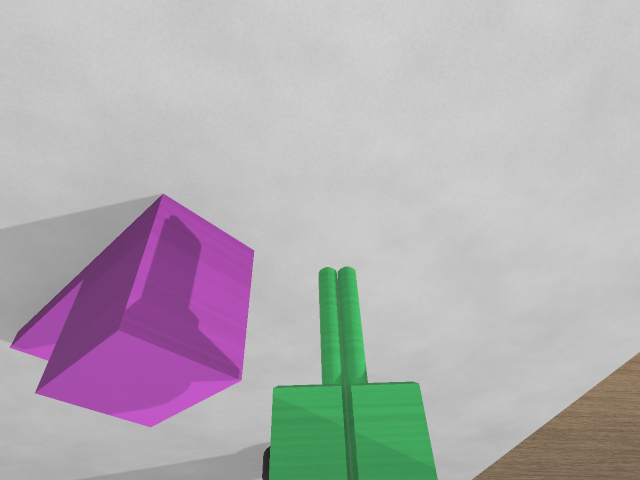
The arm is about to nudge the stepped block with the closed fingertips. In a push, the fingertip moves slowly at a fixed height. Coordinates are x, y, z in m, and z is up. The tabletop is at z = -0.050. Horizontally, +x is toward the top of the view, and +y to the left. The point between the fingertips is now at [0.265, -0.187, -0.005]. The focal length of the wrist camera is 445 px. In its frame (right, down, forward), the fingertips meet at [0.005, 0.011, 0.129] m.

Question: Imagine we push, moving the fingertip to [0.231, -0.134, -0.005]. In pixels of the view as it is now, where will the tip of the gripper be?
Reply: [178, 343]

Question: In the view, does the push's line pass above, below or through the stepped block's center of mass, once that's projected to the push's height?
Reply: Through it

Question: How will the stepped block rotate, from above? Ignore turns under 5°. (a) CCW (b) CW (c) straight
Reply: c
